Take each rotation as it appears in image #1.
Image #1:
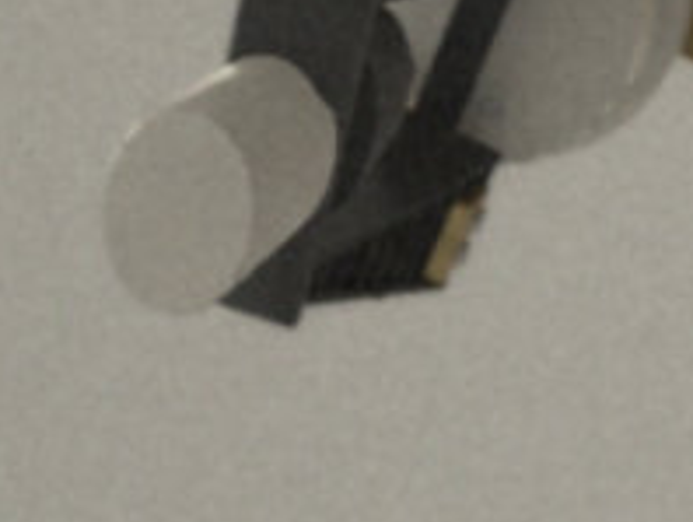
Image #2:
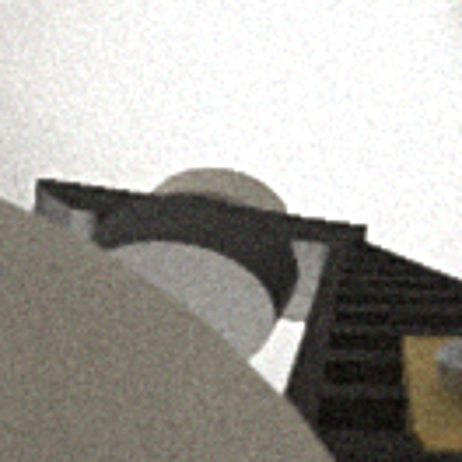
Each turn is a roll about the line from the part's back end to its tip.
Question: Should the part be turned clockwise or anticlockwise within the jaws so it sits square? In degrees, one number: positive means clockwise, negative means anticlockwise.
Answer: 7
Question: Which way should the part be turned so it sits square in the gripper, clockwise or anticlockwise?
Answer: clockwise
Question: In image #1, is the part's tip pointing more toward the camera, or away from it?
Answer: toward
